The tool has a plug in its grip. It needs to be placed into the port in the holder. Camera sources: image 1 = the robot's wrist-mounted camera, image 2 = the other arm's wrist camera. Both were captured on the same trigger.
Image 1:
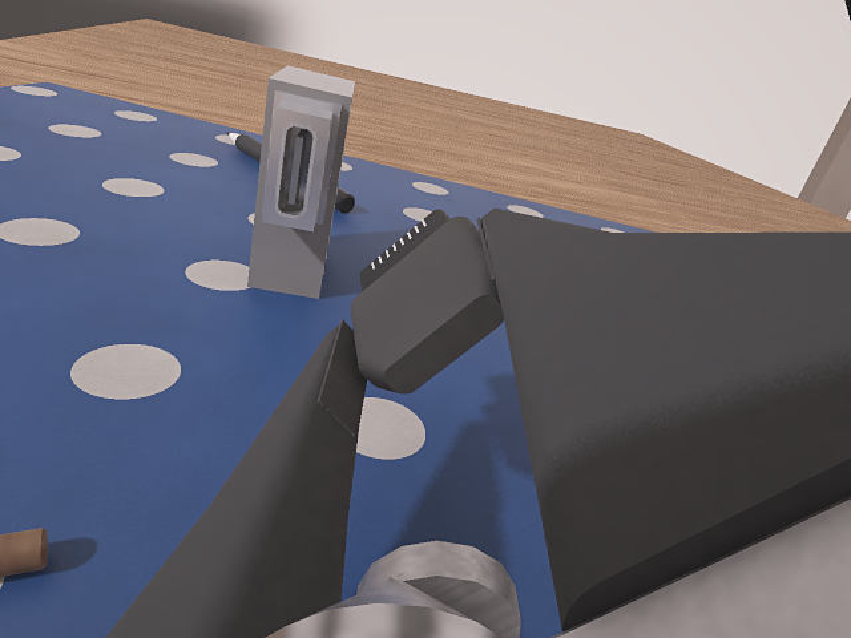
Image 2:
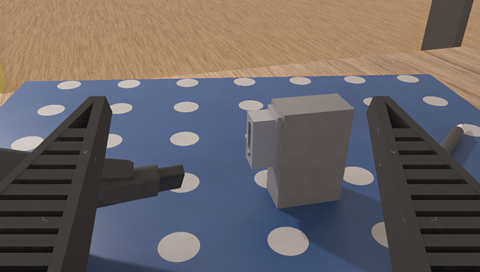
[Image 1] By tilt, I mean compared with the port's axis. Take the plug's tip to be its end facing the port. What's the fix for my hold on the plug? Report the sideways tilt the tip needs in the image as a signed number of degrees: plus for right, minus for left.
6°
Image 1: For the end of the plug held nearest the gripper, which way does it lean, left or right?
right
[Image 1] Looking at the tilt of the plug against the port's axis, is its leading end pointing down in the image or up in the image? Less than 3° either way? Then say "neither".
neither
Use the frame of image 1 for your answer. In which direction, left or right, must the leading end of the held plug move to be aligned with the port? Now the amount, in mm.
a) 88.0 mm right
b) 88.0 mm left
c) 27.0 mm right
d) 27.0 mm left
d
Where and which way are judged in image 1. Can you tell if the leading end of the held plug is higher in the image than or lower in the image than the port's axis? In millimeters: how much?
Lower, 6.6 mm
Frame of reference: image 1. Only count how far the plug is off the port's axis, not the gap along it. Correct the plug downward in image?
No
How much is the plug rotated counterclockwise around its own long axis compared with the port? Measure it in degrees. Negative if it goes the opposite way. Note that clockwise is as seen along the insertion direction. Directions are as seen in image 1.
-38
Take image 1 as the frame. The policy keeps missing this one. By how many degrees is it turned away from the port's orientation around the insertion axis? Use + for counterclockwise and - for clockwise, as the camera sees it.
-38°
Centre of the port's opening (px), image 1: (295, 172)
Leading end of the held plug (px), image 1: (406, 250)
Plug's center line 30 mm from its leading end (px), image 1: (433, 319)
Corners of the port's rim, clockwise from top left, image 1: (287, 124), (314, 130), (302, 216), (276, 212)
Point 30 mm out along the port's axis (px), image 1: (279, 206)
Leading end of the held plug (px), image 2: (181, 176)
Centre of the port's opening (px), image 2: (249, 140)
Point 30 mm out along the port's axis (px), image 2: (197, 145)
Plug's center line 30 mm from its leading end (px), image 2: (119, 187)
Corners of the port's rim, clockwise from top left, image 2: (248, 119), (251, 124), (250, 160), (247, 154)
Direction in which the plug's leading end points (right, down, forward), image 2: [0.94, -0.14, 0.29]
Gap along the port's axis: 42.2 mm
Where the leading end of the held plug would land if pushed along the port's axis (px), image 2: (263, 166)
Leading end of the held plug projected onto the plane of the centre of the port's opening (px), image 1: (397, 194)
